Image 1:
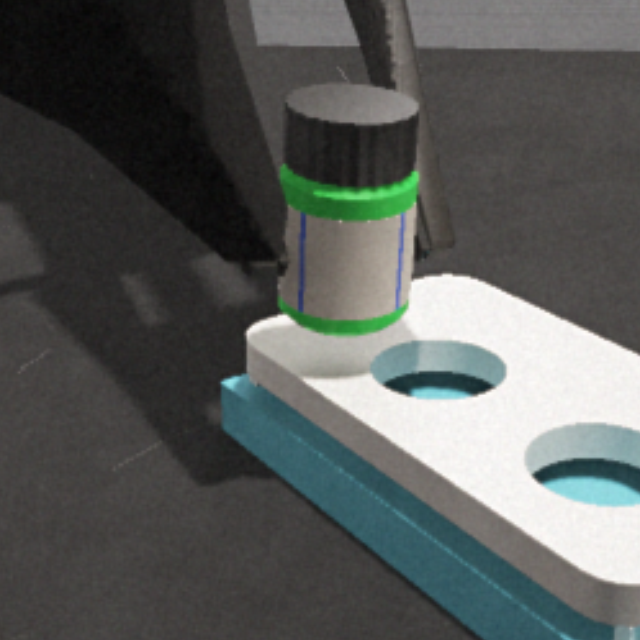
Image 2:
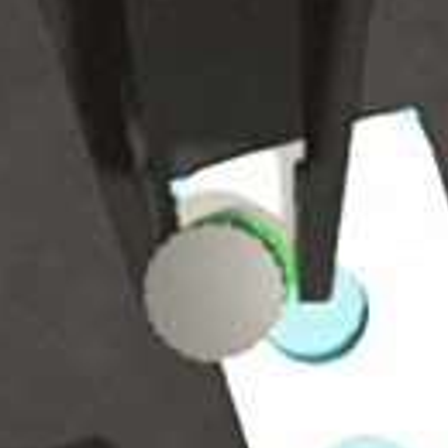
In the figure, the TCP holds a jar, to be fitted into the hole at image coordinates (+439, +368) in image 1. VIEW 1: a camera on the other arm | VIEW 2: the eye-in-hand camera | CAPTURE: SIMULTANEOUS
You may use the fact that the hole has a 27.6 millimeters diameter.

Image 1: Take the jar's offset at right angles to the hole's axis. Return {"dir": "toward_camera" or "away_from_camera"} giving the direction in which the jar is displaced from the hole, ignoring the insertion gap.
{"dir": "away_from_camera"}
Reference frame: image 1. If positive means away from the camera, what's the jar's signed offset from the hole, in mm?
+6.3 mm
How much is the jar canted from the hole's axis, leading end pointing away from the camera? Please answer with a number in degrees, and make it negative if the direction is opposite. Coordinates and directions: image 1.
5
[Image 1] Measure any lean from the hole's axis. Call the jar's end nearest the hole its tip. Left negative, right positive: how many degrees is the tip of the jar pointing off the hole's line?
-2°
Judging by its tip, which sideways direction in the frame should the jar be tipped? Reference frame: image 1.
Right
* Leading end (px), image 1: (344,309)
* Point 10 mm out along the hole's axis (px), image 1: (441,322)
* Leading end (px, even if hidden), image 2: (242,261)
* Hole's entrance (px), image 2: (313,312)
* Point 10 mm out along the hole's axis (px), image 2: (312,316)
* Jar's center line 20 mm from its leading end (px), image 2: (231,274)
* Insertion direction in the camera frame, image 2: [0.08, -0.16, 0.98]
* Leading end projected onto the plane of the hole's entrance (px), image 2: (247,260)
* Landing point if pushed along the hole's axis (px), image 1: (343,353)
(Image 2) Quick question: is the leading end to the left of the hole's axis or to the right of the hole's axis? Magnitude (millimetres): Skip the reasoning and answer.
Left, 15.9 mm
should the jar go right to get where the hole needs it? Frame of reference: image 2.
yes
